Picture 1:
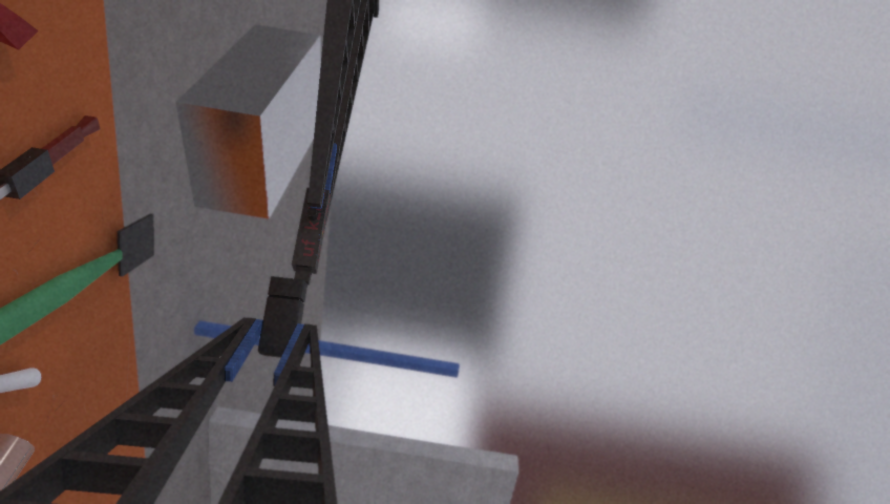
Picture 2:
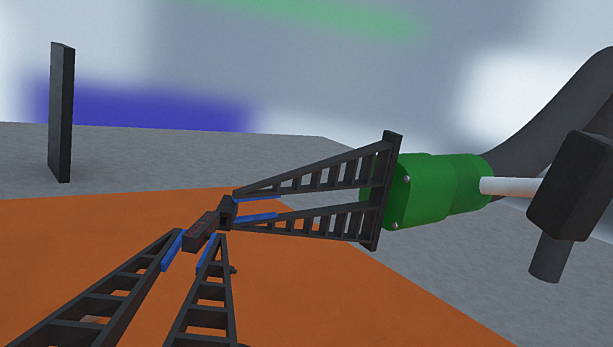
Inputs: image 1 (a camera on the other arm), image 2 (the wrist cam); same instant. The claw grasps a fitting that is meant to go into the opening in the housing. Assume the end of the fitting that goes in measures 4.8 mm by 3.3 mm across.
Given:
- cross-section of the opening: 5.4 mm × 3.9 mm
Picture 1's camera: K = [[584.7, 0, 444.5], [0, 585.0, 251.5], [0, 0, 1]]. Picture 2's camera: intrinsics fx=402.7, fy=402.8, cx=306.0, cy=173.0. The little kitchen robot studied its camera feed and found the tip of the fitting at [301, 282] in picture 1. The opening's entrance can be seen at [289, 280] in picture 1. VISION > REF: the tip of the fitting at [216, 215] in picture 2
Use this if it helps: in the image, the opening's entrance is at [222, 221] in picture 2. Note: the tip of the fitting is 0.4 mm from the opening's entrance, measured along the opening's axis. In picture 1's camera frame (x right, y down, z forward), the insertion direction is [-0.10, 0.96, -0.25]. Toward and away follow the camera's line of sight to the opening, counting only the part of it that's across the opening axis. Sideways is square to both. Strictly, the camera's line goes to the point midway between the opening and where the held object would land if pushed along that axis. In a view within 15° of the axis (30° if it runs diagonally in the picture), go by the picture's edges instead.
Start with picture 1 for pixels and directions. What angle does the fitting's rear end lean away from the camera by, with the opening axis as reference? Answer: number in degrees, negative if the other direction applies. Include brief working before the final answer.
Tip at [301, 282]
20 mm back along its center line: [312, 227]
If it were straight, that would be at [311, 223]
The difference has a component of 2.3 px away from the camera
At about 0.8 px/mm, that's 2.3 / 0.8 = 2.9 mm
Its rear end leans asin(2.9 / 20) = 8° that way, so its tip points towards the camera
So: +8

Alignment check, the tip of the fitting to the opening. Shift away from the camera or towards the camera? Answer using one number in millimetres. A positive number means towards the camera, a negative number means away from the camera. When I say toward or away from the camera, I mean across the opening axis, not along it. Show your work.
Picture 1: tip at [301, 282], opening at [289, 280]
Picture 2: tip at [216, 215], opening at [222, 221]
Let g be the gap along the axis, d the offset away from picture 1's camera, and s the offset to the right in picture 1
s ≈ 3.8 mm
In picture 1 it looks -0.1 mm out along the axis: 0.98 g - 0.17 d = -0.1
In picture 2 it looks -4.0 mm across the axis (right is positive): -0.88 d - 0.47 s = -4.0
Solving: g = 0.3 mm, d = 2.5 mm
So: +2.5

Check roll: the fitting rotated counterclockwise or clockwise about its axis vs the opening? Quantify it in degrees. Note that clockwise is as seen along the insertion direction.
1° counterclockwise

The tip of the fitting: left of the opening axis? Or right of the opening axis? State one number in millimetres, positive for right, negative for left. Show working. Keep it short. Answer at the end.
Tip at [301, 282], opening at [289, 280]
Gap along the axis ≈ 0.4 mm
Pushed straight in, it lands at [301, 283]
Its miss has a component of 12.2 px right
Scale that way ≈ 3.21 px/mm
Offset = 12.2 / 3.21 = 3.8 mm
So: +3.8

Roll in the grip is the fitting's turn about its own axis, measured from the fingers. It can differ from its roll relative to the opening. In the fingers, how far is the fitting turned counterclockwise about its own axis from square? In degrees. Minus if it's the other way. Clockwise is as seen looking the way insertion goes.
0

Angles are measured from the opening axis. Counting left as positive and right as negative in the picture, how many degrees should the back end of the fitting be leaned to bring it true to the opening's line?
2°
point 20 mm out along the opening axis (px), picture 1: [299, 221]
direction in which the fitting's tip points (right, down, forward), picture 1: [-0.08, 0.92, -0.39]
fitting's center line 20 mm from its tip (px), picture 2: [200, 231]
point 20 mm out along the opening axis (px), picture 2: [213, 239]
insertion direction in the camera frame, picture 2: [0.00, -0.31, 0.95]
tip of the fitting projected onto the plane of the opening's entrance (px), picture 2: [216, 214]

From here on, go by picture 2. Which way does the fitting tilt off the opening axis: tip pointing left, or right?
right

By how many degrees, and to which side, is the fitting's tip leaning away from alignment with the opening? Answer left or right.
8 degrees, right
